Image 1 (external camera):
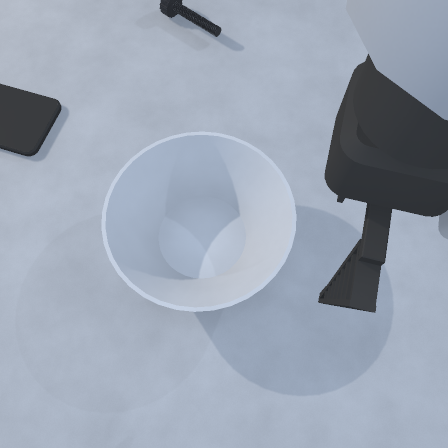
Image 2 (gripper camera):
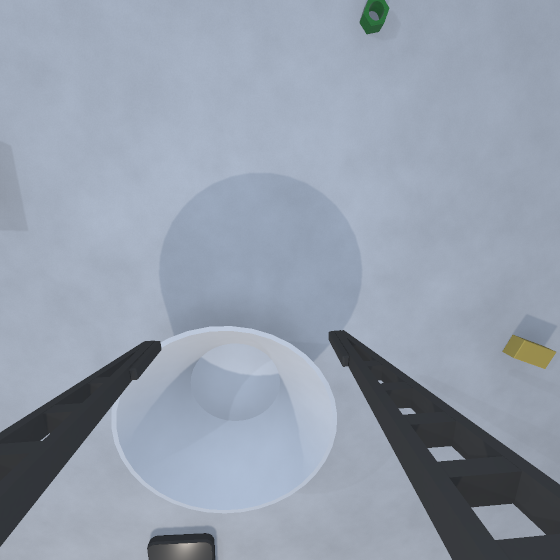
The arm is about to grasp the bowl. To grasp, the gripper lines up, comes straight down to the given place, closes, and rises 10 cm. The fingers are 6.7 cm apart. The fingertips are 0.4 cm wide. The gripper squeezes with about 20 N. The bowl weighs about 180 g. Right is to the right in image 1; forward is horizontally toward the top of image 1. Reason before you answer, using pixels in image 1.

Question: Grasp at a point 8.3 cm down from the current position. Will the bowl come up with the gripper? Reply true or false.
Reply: Open fingertips: (302, 316) and (317, 242)
Their height above the table: 3.9 cm
Way in: clear.
Between the pads: nothing. They close 2.0 cm to the side of it.
Answer: false
